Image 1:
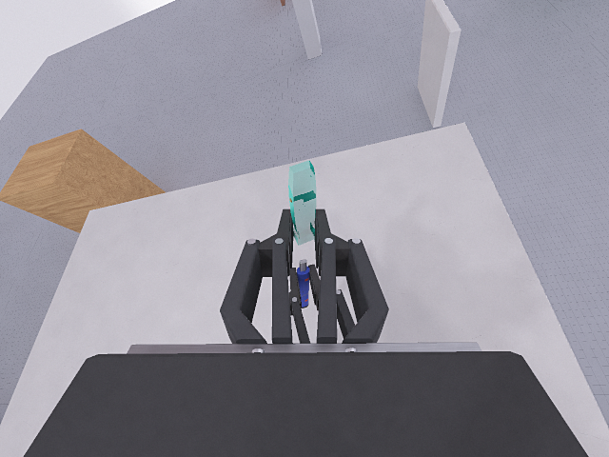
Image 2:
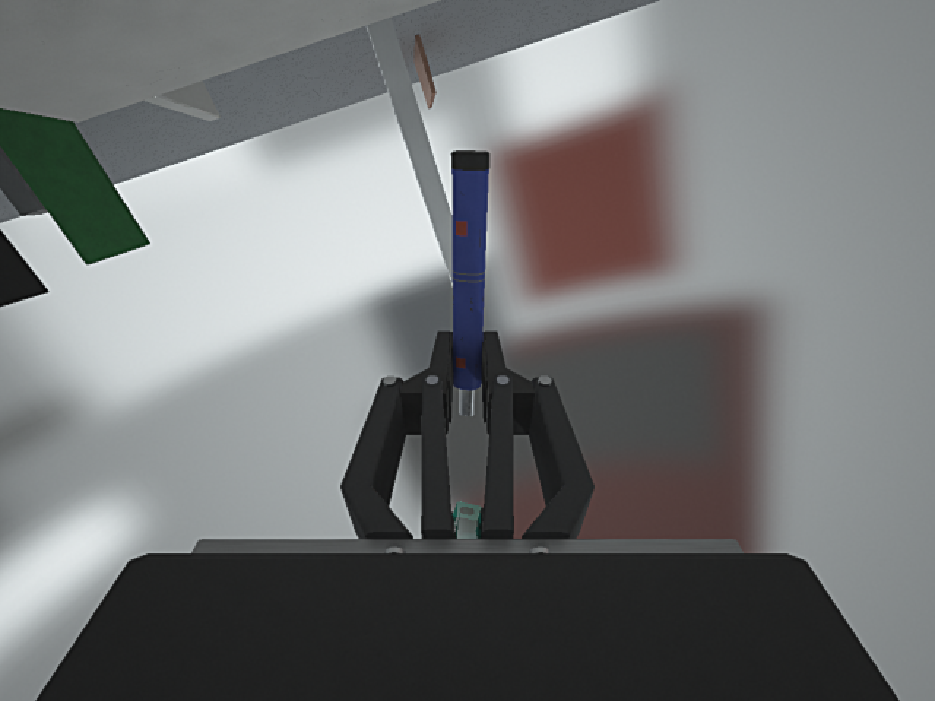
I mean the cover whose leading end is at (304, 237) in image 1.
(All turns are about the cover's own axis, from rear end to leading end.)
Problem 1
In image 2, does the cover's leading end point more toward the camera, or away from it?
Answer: Toward
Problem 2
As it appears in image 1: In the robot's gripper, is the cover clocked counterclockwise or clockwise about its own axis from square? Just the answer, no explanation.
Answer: Counterclockwise
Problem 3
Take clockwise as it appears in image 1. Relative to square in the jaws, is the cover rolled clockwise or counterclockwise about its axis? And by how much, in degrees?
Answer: Counterclockwise, 24.4°
